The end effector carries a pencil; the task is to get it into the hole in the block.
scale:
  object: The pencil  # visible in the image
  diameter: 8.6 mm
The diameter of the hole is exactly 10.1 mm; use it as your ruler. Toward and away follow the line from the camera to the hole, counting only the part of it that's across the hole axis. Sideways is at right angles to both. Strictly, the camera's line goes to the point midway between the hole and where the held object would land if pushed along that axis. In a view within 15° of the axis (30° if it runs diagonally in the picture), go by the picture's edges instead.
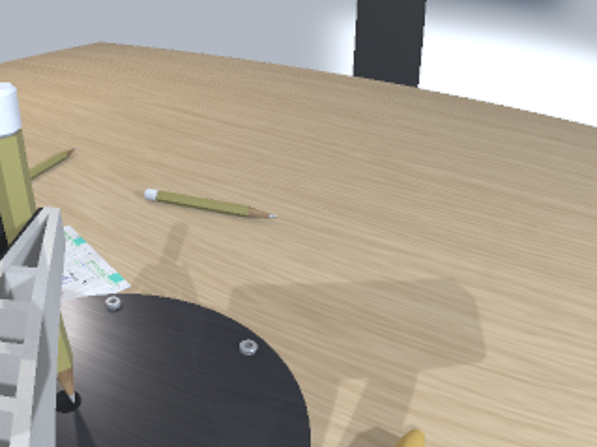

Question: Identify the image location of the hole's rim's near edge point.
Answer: (70, 412)
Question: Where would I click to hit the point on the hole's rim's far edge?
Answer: (62, 390)
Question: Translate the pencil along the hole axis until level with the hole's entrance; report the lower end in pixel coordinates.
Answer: (73, 401)
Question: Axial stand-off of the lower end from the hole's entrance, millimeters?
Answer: 0.2 mm
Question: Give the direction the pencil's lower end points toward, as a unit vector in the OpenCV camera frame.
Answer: [-0.02, 0.91, 0.42]
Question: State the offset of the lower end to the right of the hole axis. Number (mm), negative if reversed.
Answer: 2.3
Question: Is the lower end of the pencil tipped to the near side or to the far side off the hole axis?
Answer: Far side
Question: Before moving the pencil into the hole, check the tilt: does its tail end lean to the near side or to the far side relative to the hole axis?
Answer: Near side
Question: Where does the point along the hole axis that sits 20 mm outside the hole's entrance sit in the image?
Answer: (52, 358)
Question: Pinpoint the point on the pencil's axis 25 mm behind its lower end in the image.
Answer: (56, 350)
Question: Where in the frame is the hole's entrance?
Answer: (66, 401)
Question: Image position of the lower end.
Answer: (73, 401)
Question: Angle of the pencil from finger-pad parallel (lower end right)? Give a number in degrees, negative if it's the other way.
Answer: -1
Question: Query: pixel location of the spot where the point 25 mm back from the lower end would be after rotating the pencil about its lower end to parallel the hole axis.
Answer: (56, 346)
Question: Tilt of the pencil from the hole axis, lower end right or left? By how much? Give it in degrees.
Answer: Right, 1°
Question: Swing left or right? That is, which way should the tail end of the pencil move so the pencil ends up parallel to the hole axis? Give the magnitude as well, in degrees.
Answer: Right, 1°
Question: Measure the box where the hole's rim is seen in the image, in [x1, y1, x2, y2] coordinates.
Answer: [51, 389, 81, 413]
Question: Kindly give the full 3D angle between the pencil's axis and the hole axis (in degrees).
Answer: 3°
